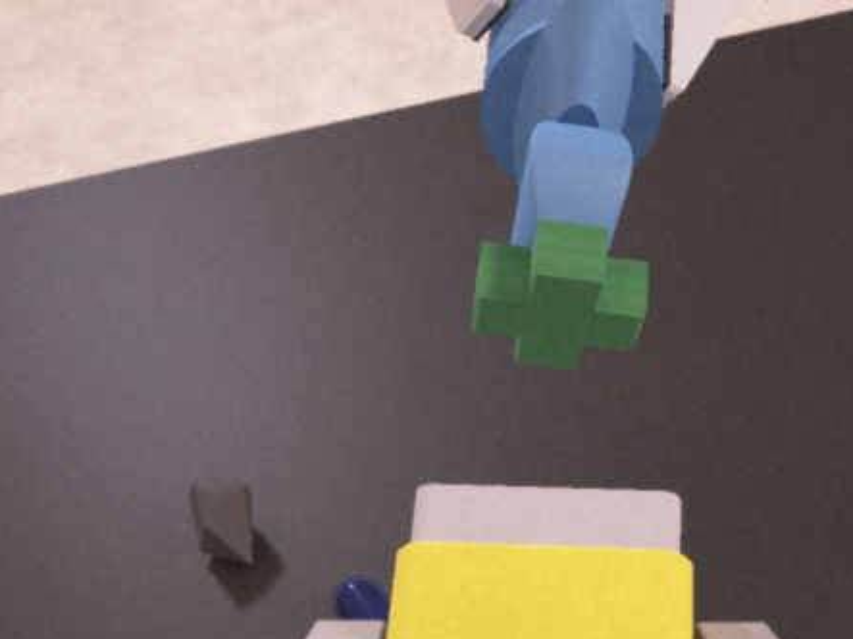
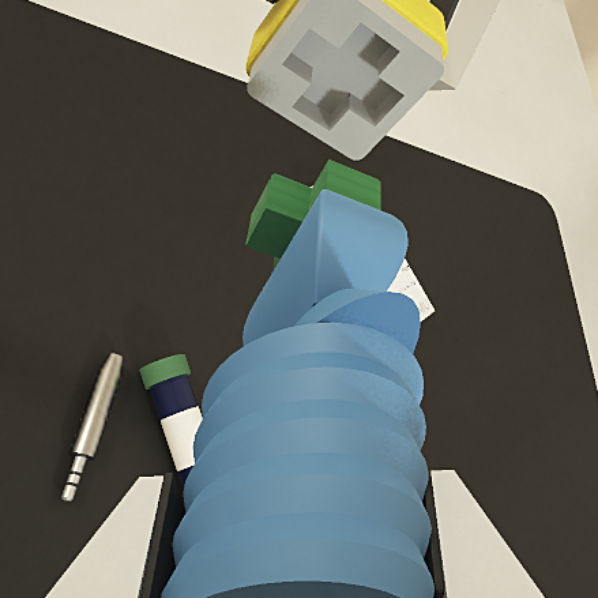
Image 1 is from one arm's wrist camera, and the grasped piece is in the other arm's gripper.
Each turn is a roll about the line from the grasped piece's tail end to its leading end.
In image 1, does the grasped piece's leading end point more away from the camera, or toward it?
Toward
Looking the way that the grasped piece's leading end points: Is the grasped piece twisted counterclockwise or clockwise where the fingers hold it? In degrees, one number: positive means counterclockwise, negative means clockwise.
-26
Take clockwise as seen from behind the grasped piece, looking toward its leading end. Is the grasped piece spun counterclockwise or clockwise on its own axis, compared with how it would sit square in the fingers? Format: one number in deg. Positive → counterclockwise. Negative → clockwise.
-26
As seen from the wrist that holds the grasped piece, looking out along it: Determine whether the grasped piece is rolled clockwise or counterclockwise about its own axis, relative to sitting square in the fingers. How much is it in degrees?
26° clockwise
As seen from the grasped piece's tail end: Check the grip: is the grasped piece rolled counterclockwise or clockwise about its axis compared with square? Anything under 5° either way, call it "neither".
Clockwise
